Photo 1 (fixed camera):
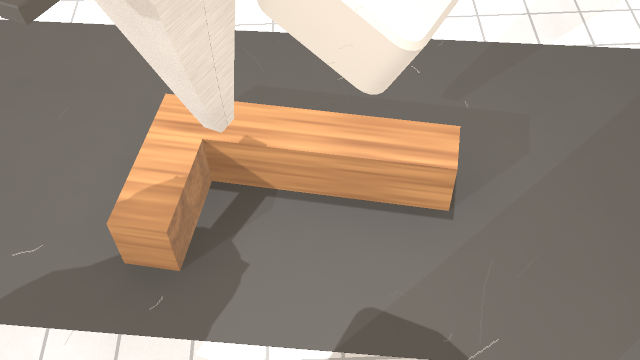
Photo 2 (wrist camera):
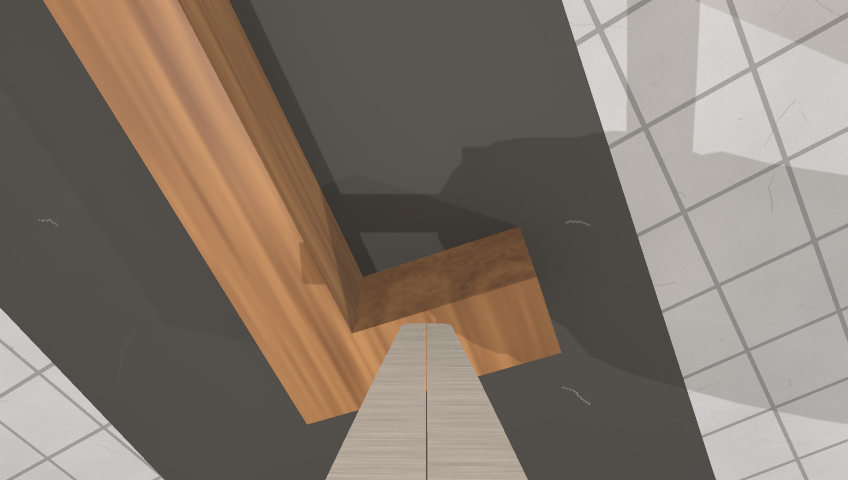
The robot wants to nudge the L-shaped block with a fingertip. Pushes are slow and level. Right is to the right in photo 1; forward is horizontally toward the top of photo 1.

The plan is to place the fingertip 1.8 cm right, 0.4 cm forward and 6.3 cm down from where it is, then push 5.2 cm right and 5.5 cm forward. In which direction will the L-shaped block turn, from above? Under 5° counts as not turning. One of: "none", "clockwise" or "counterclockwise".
counterclockwise
